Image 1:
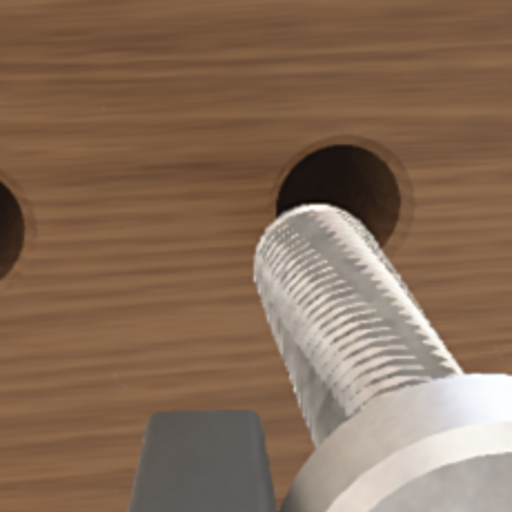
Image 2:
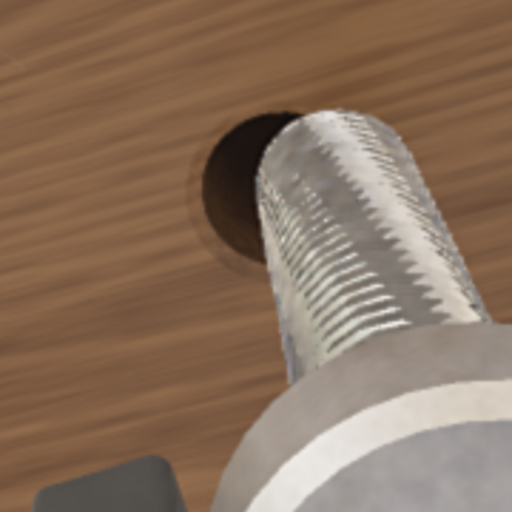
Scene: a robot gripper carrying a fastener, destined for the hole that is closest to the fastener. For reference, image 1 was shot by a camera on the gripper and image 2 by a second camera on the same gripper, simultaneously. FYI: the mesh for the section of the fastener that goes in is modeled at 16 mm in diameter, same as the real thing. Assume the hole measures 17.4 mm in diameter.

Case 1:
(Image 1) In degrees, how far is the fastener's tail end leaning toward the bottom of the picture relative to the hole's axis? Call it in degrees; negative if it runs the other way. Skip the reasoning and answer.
0
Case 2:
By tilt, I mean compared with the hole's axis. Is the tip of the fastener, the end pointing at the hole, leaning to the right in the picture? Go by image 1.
Yes
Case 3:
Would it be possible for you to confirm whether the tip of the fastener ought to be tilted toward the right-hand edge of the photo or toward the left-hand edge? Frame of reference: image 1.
It ought to be tilted toward the left-hand edge.
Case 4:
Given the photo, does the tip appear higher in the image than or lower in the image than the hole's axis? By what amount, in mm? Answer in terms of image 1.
3.7 mm lower
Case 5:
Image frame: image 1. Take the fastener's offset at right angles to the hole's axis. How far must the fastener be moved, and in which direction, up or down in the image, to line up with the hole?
3.7 mm up
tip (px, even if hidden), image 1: [313, 262]
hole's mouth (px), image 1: [341, 210]
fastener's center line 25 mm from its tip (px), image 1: [343, 321]
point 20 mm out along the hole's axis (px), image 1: [382, 246]
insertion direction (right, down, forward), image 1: [-0.12, -0.32, 0.94]
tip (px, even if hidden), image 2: [334, 183]
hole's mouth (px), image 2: [281, 194]
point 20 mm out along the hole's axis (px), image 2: [274, 255]
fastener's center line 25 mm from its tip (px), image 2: [358, 258]
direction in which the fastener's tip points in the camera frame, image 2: [0.07, -0.34, 0.94]
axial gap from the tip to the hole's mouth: 13.0 mm
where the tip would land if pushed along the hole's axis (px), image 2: [335, 146]
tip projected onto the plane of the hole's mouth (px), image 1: [291, 238]
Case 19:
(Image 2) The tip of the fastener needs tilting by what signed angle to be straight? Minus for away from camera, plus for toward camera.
+2°
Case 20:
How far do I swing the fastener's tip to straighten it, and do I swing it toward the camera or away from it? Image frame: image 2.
2°, toward the camera
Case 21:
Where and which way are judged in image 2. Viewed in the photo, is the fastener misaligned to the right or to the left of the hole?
Right
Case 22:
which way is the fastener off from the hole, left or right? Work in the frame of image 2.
right
